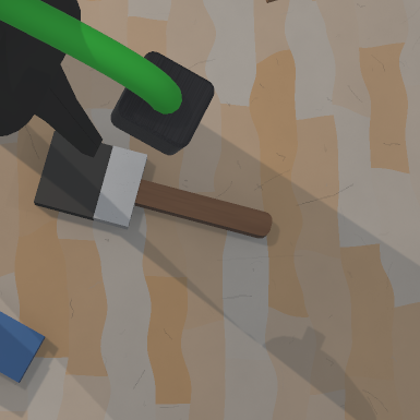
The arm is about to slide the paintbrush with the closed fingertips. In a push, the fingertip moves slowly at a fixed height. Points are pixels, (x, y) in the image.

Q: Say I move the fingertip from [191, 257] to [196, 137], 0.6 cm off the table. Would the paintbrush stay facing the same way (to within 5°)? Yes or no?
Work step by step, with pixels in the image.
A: In the image, it goes mostly up.
The center of mass is at [131, 190].
The push's line passes right of the center of mass.
Pushing up, right of the center of mass, turns it counterclockwise.
Answer: No
